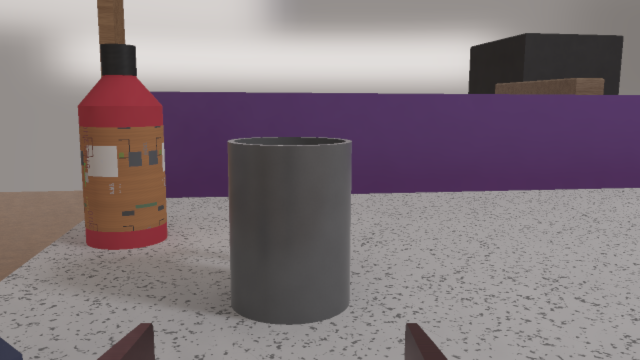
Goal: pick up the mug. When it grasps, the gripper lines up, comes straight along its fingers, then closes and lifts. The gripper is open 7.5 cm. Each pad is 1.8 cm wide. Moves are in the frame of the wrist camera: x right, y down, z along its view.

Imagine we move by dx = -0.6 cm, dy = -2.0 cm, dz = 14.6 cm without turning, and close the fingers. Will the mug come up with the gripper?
Yes.

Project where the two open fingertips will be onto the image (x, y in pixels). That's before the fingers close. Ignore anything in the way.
(223, 232) and (352, 232)

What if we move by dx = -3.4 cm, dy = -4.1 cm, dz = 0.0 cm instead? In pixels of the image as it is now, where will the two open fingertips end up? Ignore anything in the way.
(41, 213) and (292, 213)
